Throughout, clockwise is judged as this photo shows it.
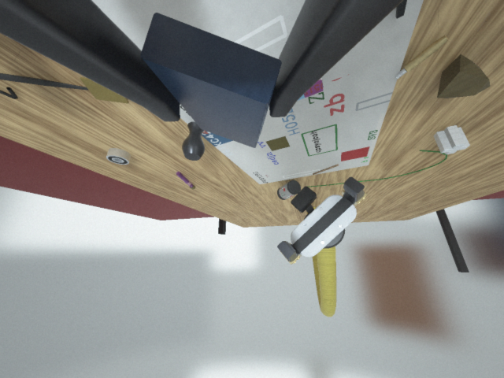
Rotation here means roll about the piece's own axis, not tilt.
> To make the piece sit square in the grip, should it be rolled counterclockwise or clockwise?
counterclockwise
